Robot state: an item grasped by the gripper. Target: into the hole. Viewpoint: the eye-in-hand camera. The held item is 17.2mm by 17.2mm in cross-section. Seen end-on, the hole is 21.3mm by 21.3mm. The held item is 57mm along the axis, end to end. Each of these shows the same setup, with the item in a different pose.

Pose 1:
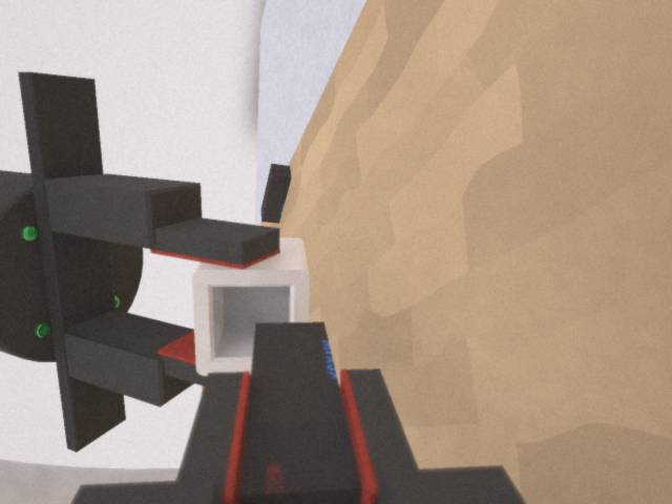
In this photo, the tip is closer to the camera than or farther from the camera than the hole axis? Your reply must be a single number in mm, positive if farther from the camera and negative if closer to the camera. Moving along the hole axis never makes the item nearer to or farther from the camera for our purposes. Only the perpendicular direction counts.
+2.1

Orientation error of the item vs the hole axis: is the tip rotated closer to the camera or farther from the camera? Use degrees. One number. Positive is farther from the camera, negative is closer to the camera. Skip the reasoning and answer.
-1

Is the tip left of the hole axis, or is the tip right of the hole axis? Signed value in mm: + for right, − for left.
+10.5

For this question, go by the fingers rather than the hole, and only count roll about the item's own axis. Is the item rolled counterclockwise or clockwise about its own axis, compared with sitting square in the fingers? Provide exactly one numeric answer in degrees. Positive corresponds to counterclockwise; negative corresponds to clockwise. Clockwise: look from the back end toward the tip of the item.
0

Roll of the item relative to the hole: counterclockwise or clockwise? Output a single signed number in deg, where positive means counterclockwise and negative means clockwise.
0
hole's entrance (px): (252, 323)
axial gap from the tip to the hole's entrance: 12.7 mm

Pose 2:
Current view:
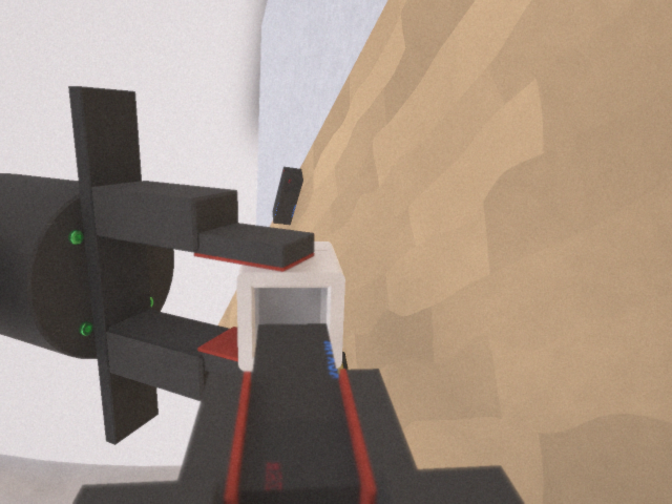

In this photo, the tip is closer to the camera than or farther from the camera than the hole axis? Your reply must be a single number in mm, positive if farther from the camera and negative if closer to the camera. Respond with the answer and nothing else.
0.0

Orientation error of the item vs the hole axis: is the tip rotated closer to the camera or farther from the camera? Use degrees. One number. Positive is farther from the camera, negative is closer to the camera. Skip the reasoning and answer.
0

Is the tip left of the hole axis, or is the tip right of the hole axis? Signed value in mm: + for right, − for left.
0.0

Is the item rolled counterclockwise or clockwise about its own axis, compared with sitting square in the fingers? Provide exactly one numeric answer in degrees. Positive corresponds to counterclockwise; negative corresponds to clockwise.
0

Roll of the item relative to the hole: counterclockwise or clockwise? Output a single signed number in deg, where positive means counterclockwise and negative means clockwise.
0
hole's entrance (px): (291, 322)
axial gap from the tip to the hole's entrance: 20.5 mm
